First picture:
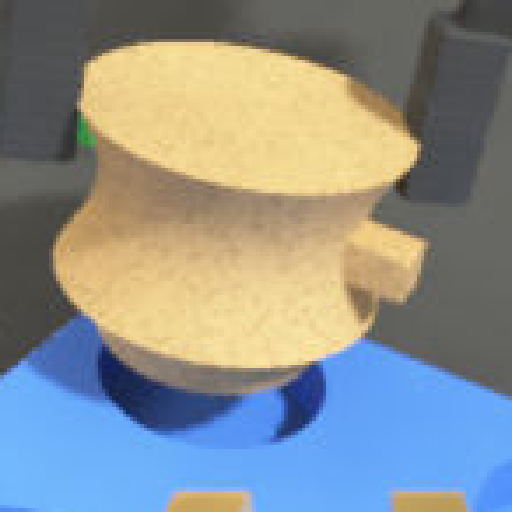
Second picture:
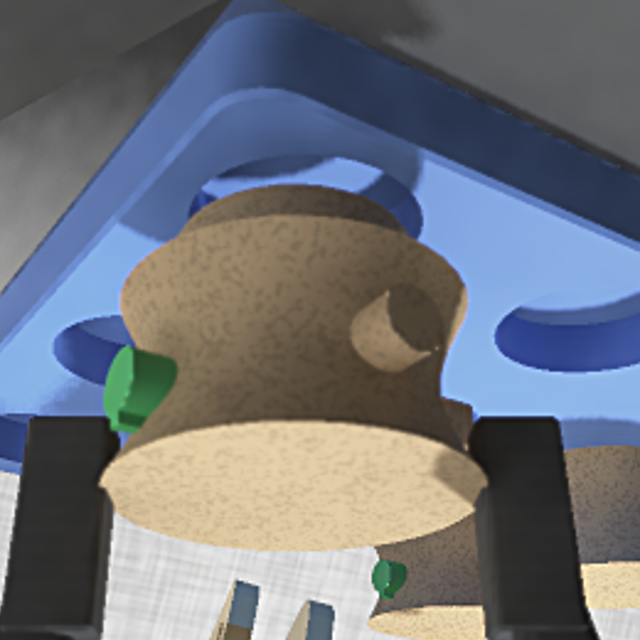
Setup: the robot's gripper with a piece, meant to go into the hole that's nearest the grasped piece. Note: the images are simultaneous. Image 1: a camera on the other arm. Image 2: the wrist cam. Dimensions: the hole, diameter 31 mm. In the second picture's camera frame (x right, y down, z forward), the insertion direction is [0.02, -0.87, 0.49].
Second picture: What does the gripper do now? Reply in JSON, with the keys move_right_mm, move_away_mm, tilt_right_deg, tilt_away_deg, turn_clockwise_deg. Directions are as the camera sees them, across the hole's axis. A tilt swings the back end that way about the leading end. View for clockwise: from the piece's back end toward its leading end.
{"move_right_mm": 1.4, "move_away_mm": 2.3, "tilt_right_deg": -1, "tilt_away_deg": 1, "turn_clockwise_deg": 0}
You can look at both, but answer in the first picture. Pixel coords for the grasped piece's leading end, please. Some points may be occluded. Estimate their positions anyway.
(207, 327)
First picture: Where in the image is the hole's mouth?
(213, 371)
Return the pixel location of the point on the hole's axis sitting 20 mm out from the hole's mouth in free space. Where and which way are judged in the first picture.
(236, 246)
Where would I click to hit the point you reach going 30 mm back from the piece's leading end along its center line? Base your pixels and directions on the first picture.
(246, 127)
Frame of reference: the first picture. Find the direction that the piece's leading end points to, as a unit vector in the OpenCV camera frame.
[-0.21, 0.88, 0.43]
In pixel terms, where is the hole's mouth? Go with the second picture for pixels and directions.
(305, 225)
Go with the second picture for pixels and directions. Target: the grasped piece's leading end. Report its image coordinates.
(293, 252)
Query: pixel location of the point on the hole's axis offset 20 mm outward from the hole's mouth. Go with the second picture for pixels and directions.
(302, 363)
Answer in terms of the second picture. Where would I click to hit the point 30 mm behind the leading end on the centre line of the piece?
(293, 477)
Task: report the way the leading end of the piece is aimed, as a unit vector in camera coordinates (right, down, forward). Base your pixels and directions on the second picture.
[0.00, -0.86, 0.51]
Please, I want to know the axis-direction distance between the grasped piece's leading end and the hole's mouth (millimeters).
5.5 mm
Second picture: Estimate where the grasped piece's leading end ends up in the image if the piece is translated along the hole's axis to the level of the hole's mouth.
(294, 215)
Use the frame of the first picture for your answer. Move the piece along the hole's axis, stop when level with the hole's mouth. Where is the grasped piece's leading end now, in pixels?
(202, 360)
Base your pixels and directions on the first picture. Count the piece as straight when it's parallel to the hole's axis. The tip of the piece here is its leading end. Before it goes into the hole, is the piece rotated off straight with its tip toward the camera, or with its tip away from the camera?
It's rotated with its tip toward the camera.
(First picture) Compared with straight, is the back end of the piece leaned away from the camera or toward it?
Away from the camera
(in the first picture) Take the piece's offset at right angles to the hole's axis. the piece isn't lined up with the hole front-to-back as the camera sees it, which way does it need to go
forward, toward the camera
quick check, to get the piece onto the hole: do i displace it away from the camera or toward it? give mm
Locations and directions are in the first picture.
toward the camera, 2.0 mm
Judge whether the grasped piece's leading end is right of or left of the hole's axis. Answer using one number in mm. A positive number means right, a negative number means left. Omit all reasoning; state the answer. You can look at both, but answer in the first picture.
-1.8
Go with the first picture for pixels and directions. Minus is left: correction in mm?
1.8 mm
